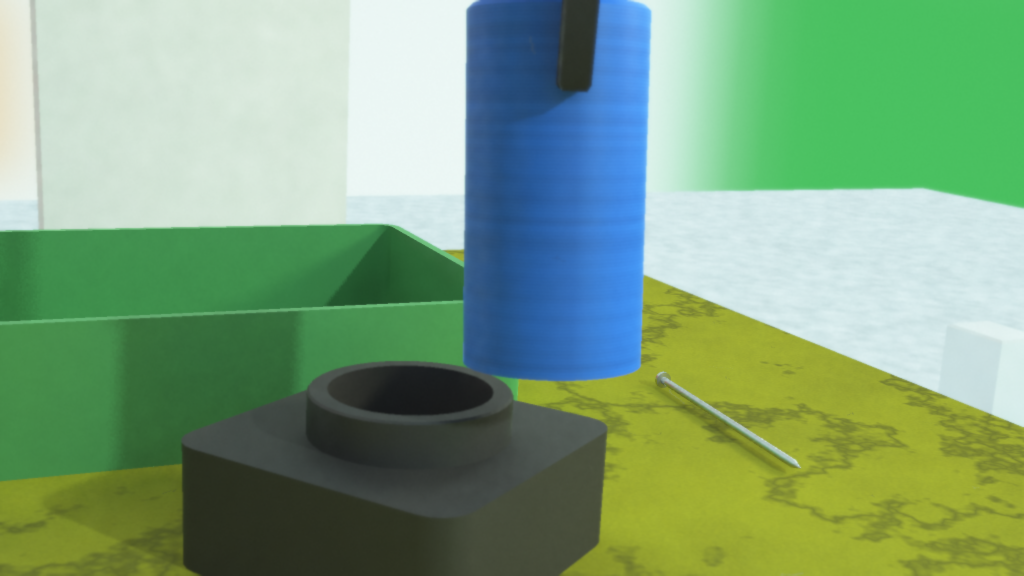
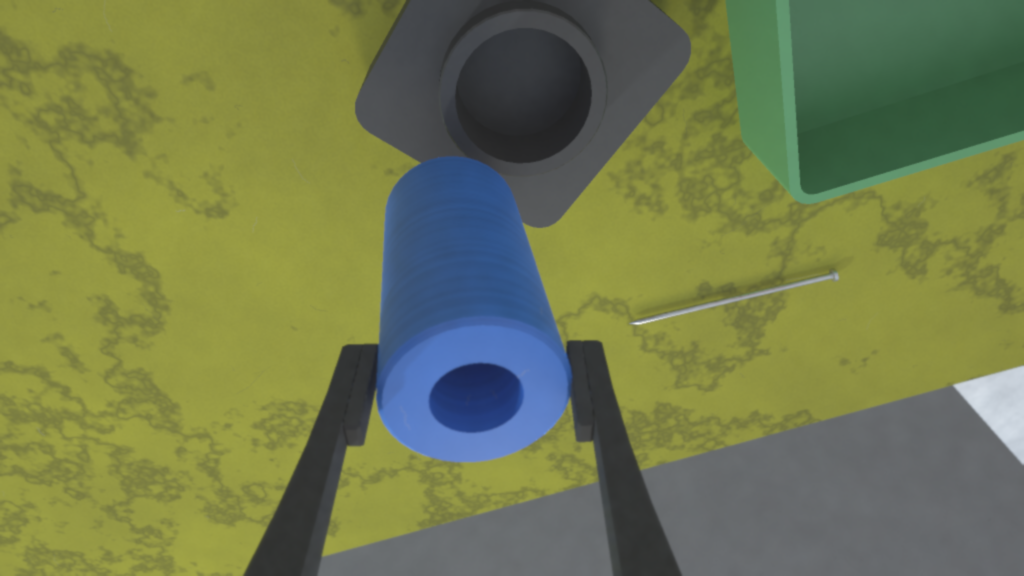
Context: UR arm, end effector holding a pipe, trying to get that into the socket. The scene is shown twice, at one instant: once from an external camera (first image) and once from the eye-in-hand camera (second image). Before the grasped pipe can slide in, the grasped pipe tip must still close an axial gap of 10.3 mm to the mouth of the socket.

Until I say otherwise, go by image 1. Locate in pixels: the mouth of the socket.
(410, 388)

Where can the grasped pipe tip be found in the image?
(551, 362)

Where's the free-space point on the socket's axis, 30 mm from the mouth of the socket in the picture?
(416, 221)

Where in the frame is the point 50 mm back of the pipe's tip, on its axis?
(557, 49)

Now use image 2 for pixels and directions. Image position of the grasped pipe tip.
(451, 218)

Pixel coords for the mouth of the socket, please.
(523, 99)

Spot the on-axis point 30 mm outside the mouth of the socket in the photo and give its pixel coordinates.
(536, 158)

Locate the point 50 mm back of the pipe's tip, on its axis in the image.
(472, 368)

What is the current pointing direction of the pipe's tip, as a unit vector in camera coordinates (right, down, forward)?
[-0.14, -0.56, 0.82]

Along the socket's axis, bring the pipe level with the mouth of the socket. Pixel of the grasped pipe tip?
(452, 196)

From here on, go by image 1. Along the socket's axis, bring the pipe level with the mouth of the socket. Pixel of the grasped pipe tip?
(547, 422)

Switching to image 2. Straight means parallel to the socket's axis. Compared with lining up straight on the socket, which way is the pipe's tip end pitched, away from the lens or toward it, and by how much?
Away from the lens, 2°

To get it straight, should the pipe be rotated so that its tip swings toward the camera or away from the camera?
Toward the camera

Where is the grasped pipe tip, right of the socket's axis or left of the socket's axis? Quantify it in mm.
Left, 17.3 mm

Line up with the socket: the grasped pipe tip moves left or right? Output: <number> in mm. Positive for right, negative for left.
17.3

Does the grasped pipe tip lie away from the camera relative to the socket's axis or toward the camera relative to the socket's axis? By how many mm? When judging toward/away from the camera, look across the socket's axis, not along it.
Away, 21.9 mm
